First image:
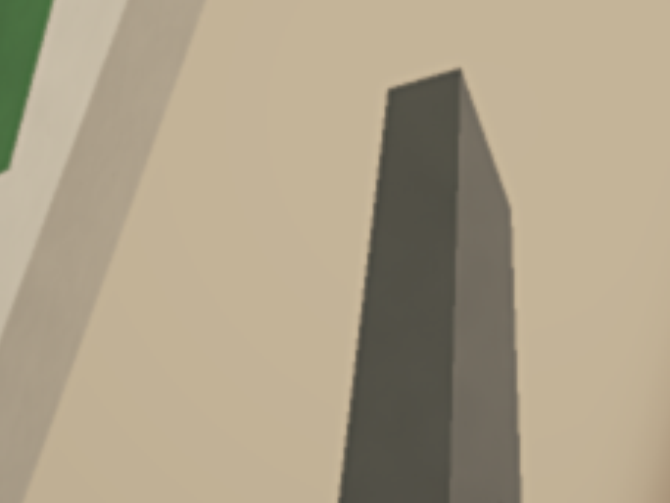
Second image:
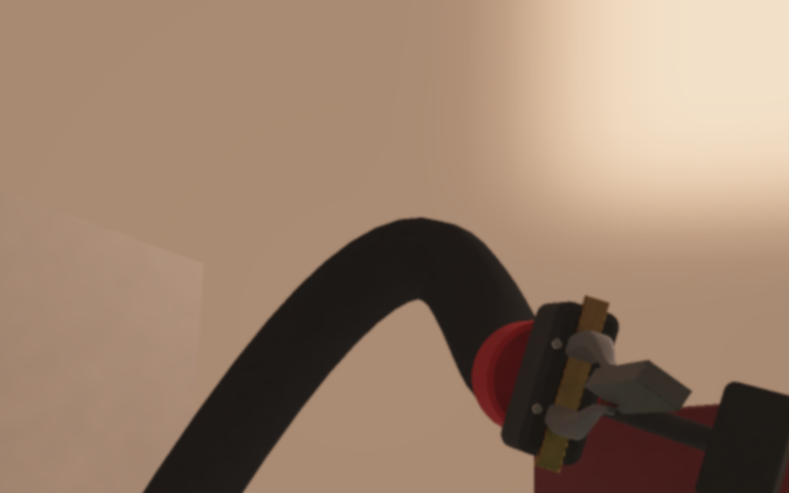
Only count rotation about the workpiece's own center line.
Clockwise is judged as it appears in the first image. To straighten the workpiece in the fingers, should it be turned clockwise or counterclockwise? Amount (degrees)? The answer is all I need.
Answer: 19 degrees clockwise
